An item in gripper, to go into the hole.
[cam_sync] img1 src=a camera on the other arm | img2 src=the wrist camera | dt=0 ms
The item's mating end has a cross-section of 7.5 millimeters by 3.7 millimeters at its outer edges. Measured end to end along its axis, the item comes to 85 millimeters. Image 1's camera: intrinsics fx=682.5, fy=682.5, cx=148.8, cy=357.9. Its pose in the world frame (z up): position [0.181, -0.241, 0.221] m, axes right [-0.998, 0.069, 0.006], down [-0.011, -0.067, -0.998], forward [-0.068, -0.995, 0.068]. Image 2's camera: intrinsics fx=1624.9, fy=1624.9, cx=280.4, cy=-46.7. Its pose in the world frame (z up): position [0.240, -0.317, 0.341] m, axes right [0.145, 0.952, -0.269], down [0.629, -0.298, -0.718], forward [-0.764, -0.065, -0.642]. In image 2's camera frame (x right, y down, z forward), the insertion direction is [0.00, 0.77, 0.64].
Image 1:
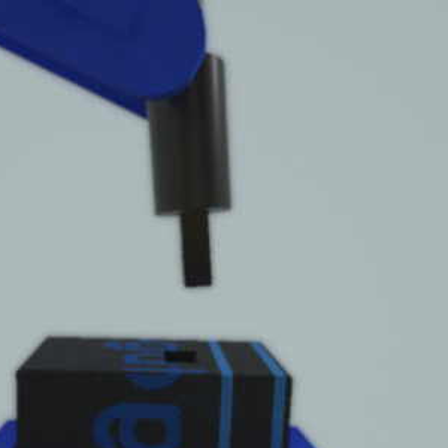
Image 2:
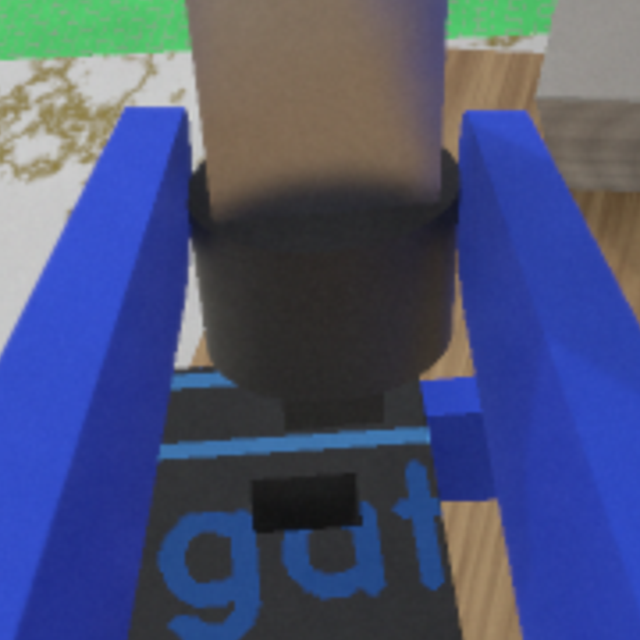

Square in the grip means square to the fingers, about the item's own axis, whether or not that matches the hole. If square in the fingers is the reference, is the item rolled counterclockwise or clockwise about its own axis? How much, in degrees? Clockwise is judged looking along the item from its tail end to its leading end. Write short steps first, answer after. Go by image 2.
Across its leading end, its midline runs from (283, 410) to (381, 401)
Square in the fingers, that would run from (283, 405) to (382, 405)
So it's rolled about 5° counterclockwise
=> 5° counterclockwise

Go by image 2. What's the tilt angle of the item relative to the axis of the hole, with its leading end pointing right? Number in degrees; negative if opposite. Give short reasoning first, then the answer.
Leading end at (332, 405)
30 mm back along its center line: (322, 160)
If it were straight, that would be at (340, 125)
The difference has a component of 18.1 px left
At about 15.89 px/mm, that's 18.1 / 15.89 = 1.1 mm
Its tail end leans asin(1.1 / 30) = 2° that way, so its leading end points right
=> 2

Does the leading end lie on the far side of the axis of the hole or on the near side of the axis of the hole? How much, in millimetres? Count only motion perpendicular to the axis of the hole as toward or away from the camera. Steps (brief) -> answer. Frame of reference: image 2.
Image 2: leading end at (332, 405), hole at (305, 502)
Image 1: leading end at (197, 286), hole at (181, 356)
Let g be the gap along the axis, d the offset away from image 2's camera, and s the offset to the right in image 2
s ≈ 1.9 mm
In image 2 it looks 7.0 mm out along the axis: 0.53 g + 0.85 d - 0.01 s = 7.0
In image 1 it looks 9.5 mm out along the axis: 0.98 g - 0.01 d - 0.2 s = 9.5
Solving: g = 10.1 mm, d = 2.0 mm
=> 2.0 mm to the far side

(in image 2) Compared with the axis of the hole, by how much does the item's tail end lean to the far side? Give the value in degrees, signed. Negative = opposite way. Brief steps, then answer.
If it were straight, the item would be seen about 35° from end-on
It's seen about 29° from end-on
Its tail end leans 35 - 29 = 6° to the near side, so its leading end points to the far side
=> -6
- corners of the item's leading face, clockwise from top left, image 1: (182, 285), (208, 284), (213, 286), (184, 288)
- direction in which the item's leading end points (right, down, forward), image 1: [0.07, 0.99, 0.15]
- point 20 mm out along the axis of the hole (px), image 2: (307, 345)
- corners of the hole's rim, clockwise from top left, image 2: (250, 479), (356, 472), (363, 526), (253, 533)
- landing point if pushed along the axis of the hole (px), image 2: (330, 481)
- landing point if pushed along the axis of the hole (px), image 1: (194, 359)

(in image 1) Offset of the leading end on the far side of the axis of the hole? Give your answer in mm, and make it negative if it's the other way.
-2.0

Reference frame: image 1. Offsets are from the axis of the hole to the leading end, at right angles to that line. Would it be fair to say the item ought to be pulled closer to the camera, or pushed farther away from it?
pushed
